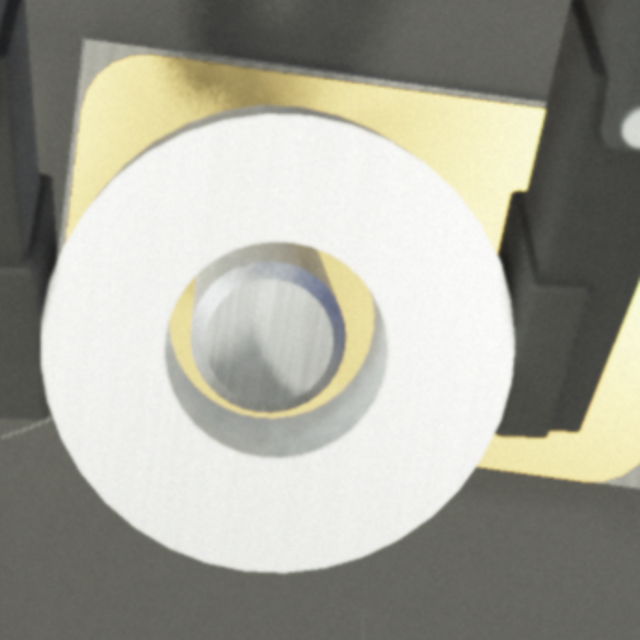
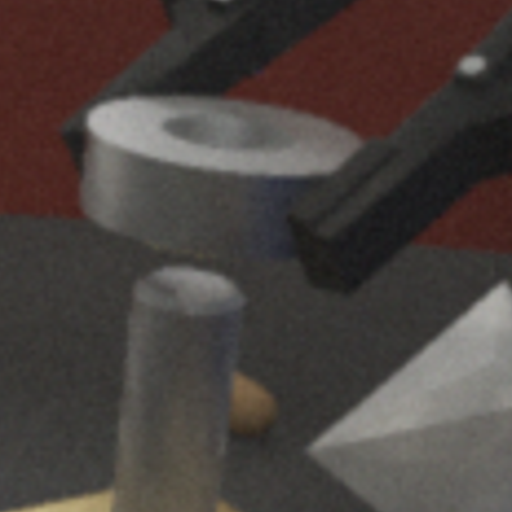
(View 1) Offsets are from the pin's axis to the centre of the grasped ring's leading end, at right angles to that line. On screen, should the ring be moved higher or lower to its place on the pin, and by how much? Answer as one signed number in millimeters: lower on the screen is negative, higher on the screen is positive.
-6.0 mm
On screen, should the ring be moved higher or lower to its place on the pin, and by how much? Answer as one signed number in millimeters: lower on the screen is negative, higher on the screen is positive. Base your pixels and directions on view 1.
-6.0 mm
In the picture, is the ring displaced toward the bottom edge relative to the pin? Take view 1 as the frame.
No
